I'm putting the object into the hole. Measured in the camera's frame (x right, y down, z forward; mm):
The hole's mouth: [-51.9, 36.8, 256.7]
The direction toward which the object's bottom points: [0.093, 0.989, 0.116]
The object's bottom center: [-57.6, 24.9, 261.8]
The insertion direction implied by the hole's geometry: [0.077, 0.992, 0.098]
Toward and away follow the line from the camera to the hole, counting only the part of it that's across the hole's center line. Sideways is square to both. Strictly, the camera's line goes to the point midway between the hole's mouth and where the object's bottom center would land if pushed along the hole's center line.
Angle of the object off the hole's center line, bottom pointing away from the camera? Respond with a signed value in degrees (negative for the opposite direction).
1
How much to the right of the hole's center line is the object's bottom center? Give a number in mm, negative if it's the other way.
-3.3
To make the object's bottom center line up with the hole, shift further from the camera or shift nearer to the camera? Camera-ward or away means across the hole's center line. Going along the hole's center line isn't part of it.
Nearer
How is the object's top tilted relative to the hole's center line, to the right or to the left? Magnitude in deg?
1 degree left
